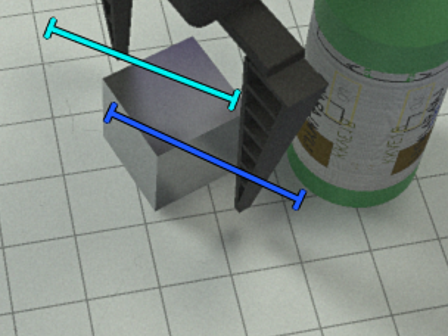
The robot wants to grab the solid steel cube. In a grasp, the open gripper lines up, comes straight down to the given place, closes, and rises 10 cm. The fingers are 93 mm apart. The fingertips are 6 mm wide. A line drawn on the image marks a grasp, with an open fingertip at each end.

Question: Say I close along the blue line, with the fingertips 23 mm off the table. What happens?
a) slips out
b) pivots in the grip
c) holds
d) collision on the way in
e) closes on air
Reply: d
